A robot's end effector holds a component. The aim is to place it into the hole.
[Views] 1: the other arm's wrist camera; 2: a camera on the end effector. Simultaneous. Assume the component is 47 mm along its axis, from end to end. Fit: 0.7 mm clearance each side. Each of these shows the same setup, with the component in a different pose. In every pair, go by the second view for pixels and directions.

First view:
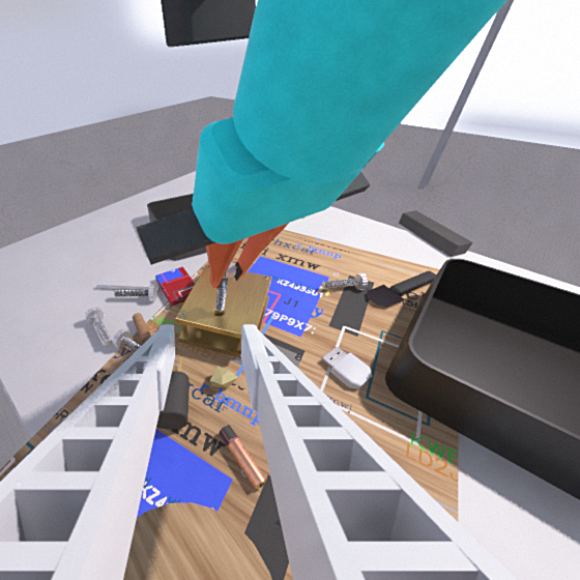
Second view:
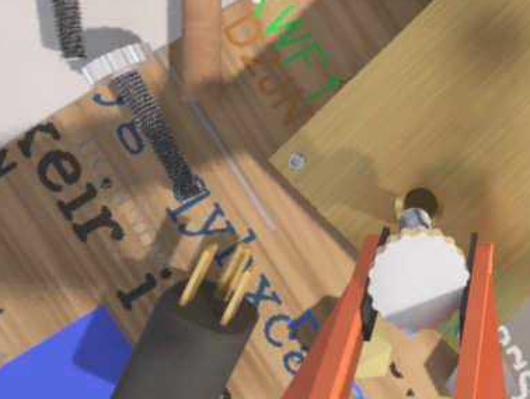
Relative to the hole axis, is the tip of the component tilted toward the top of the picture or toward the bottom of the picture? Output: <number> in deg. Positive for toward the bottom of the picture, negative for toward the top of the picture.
0
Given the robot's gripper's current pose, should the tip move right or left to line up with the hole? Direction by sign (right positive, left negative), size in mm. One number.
0.6
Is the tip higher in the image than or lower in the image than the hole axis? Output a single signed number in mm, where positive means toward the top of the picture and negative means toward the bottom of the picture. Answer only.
-2.5
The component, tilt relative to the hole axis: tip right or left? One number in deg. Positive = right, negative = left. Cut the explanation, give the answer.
-7
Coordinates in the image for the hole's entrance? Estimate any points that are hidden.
[419, 206]
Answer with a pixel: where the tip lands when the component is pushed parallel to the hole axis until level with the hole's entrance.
[417, 216]

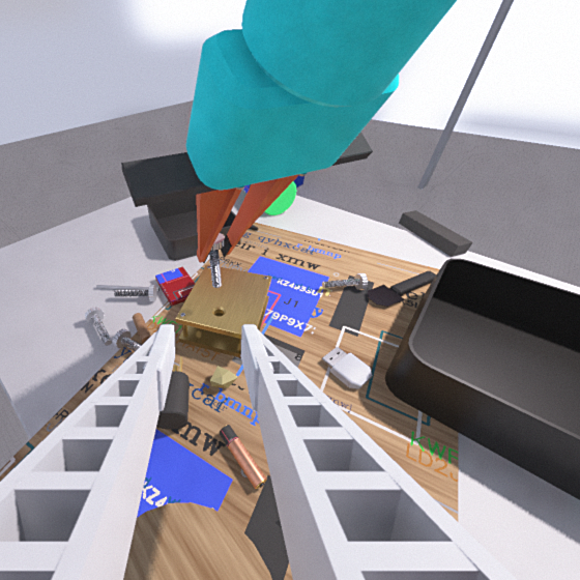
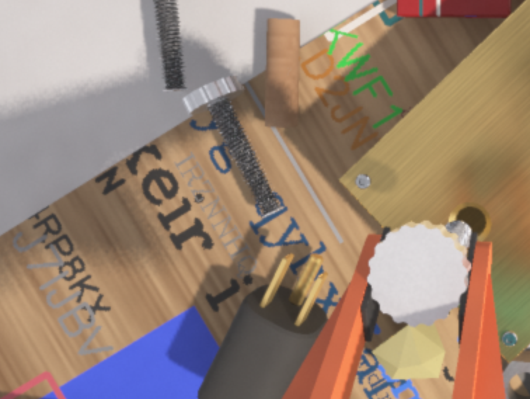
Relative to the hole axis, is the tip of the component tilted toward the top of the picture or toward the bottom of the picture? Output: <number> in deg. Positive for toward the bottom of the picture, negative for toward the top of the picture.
4
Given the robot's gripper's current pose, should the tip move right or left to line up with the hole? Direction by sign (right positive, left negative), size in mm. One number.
-0.4
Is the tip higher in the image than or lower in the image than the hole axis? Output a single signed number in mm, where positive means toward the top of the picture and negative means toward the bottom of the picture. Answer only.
3.5
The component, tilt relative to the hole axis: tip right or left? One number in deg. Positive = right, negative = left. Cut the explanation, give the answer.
1
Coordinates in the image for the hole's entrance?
[469, 223]
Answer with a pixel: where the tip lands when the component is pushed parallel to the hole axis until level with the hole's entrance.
[471, 211]

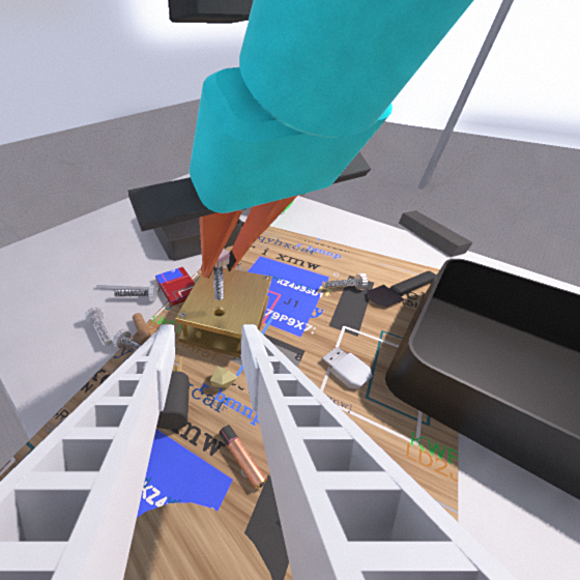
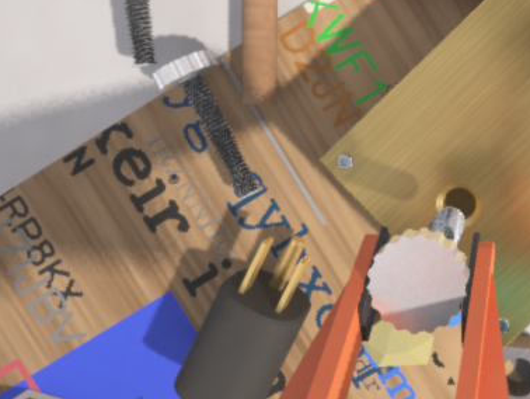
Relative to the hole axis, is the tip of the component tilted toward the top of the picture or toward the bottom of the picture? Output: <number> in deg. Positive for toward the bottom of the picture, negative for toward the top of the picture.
0
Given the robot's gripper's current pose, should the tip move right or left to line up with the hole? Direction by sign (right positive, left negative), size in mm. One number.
0.0
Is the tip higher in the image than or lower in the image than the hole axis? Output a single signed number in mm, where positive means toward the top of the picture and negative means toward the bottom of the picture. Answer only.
0.0
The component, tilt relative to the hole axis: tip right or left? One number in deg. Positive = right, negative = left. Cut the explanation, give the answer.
0
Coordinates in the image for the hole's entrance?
[458, 205]
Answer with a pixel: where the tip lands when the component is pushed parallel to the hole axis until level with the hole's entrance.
[458, 205]

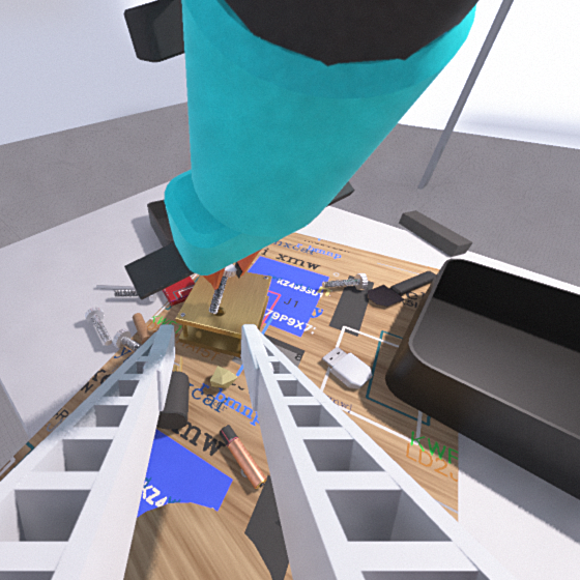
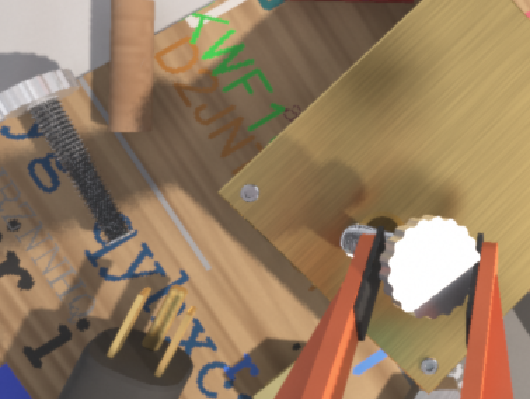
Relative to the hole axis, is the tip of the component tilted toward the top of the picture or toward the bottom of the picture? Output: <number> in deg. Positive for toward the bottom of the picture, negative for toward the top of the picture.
5
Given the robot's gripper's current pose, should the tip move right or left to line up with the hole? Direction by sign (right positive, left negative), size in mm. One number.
6.3
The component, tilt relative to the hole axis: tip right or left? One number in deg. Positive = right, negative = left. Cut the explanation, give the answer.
-20
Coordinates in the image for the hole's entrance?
[381, 236]
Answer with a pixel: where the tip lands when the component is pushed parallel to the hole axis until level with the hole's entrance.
[356, 237]

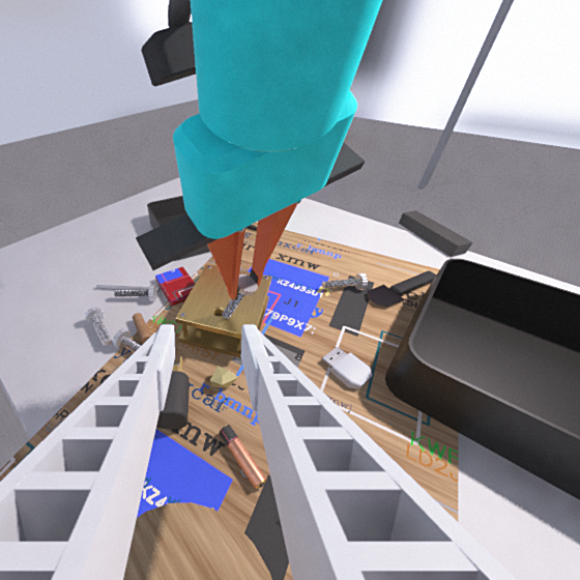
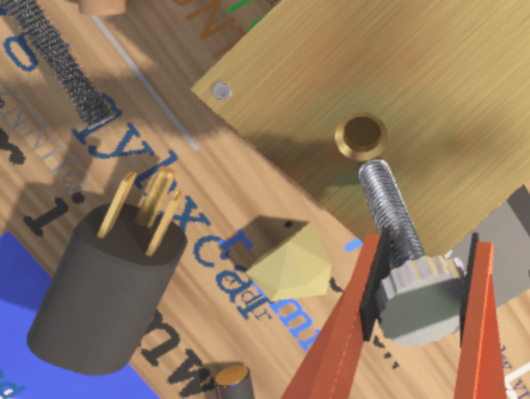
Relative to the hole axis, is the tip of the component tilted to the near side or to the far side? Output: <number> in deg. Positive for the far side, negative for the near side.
-13
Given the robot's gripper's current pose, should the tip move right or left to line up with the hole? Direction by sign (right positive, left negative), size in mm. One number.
-4.3
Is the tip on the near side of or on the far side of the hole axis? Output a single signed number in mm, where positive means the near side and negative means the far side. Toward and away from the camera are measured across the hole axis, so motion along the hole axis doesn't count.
-8.1
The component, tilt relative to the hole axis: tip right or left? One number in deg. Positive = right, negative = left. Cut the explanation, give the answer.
-17
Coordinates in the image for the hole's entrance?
[361, 136]
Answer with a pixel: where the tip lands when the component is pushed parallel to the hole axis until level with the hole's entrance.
[374, 169]
